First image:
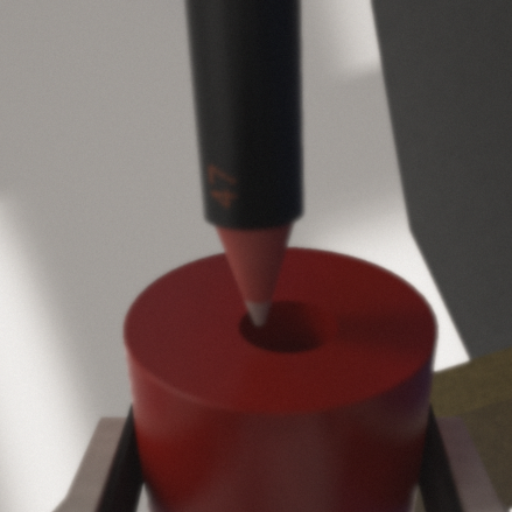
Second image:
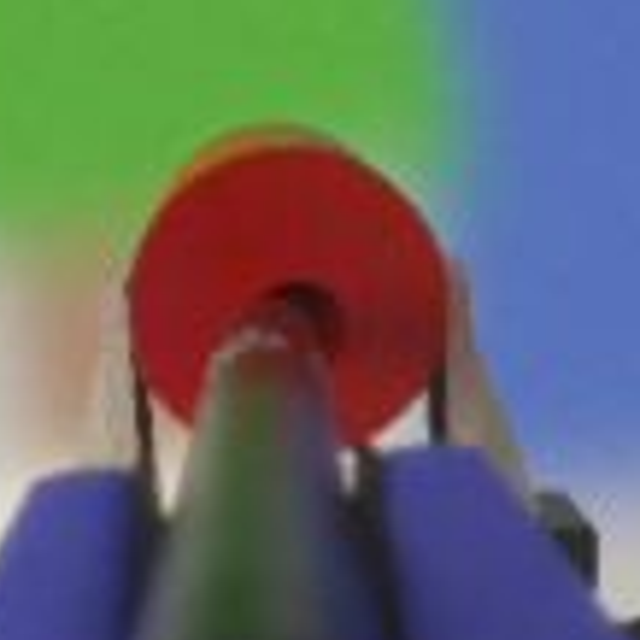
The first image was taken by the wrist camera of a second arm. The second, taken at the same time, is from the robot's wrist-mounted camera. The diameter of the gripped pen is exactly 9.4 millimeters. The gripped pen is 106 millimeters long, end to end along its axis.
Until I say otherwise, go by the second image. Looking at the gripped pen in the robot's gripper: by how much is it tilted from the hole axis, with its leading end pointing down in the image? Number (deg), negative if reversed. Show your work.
Leading end at (268, 330)
50 mm back along its center line: (265, 445)
If it were straight, that would be at (293, 491)
The difference has a component of 45.5 px up in the image
At about 15.11 px/mm, that's 45.5 / 15.11 = 3.0 mm
Its rear end leans asin(3.0 / 50) = 3° that way, so its leading end points down in the image
Answer: 3
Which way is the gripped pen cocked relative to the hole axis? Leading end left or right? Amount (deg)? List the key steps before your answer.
Leading end at (268, 330)
50 mm back along its center line: (265, 445)
If it were straight, that would be at (293, 491)
The difference has a component of 28.7 px left
At about 15.82 px/mm, that's 28.7 / 15.82 = 1.8 mm
Its rear end leans asin(1.8 / 50) = 2° that way, so its leading end points right
Answer: right, 2°
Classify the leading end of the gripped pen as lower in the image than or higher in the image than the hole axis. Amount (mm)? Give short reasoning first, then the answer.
Leading end at (268, 330), hole at (297, 329)
Gap along the axis ≈ 0.2 mm
Pushed straight in, it lands at (268, 330)
Its miss has a component of 0.7 px down in the image
Scale that way ≈ 9.88 px/mm
Offset = 0.7 / 9.88 = 0.1 mm
Answer: lower, 0.1 mm
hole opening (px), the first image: (287, 325)
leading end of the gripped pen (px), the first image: (259, 323)
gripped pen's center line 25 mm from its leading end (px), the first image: (246, 59)
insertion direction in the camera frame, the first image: [0.00, 0.84, 0.55]
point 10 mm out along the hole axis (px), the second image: (303, 351)
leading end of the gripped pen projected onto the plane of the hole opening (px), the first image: (259, 324)
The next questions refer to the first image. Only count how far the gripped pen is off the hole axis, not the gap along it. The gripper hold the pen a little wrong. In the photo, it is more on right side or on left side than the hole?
Left side
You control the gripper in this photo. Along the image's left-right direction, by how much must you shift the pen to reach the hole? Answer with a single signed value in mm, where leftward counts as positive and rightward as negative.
-2.8 mm
